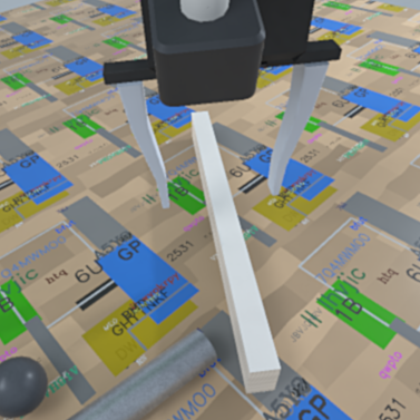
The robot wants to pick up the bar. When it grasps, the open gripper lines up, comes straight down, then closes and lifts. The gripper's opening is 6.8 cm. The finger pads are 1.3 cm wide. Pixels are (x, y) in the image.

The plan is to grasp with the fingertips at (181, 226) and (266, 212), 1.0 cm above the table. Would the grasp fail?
No
